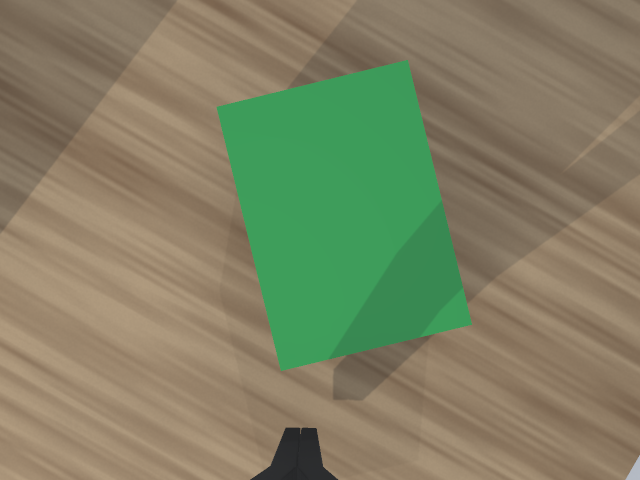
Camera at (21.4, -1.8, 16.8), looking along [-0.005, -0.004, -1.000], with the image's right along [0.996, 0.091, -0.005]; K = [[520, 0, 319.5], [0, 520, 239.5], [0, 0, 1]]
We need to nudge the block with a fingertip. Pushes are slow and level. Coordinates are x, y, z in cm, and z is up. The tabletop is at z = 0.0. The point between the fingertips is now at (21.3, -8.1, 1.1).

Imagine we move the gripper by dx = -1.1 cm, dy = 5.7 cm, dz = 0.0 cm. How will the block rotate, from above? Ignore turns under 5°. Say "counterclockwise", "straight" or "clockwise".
clockwise

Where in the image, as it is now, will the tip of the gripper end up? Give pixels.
(283, 252)

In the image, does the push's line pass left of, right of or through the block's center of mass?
Left of it
